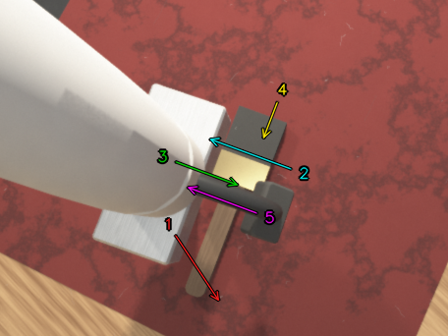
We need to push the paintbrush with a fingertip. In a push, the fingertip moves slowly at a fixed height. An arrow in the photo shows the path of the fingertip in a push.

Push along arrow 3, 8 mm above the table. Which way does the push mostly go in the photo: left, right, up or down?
right

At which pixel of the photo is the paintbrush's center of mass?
[236, 184]

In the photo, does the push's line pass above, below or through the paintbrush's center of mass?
Through it

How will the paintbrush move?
It slides along with almost no turn.
